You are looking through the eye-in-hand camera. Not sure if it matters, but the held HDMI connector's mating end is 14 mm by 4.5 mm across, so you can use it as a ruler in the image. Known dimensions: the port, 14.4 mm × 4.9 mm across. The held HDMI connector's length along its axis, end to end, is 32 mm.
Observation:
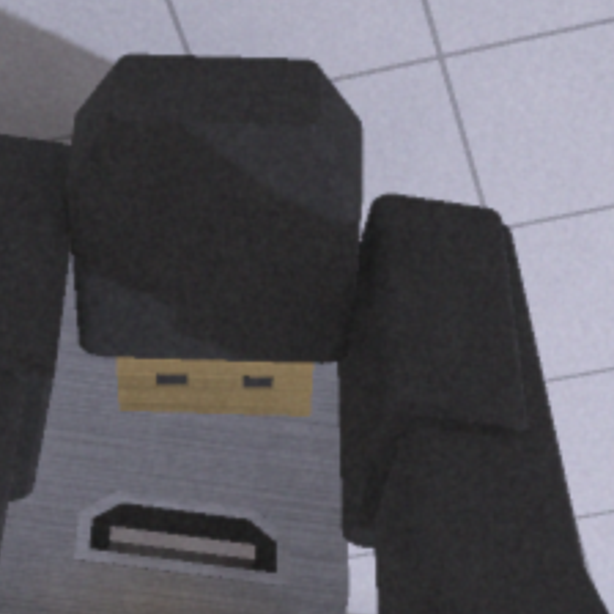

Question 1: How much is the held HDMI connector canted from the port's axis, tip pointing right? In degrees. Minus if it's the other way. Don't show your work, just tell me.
8

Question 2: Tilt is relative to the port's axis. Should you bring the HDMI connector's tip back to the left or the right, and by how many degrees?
The left, 8°

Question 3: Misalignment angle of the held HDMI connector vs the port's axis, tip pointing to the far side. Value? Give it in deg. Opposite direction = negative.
9

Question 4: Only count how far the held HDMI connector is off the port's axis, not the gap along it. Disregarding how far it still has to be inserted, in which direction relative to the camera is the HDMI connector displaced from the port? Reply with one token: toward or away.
away

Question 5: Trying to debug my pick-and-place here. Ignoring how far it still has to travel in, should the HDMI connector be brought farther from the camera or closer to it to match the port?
Closer

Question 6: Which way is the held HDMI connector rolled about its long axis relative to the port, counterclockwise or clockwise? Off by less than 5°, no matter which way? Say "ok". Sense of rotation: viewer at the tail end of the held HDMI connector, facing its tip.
ok

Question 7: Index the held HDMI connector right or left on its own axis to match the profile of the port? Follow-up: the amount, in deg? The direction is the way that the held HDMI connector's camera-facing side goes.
0°

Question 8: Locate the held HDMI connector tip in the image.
(215, 390)

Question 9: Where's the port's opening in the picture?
(184, 536)

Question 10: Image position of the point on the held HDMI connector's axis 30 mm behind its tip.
(216, 109)

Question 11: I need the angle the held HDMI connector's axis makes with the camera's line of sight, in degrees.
36°

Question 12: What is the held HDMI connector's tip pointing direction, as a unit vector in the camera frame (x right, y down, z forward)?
[-0.02, 0.71, 0.70]

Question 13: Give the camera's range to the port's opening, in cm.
15.9 cm

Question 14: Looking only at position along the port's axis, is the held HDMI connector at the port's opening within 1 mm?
No

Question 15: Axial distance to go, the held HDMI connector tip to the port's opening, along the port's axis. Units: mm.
12.9 mm

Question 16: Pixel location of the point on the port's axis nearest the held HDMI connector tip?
(213, 422)

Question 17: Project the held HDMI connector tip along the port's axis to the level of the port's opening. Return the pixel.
(187, 503)

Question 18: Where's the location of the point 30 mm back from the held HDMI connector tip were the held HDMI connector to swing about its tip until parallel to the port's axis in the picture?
(295, 76)
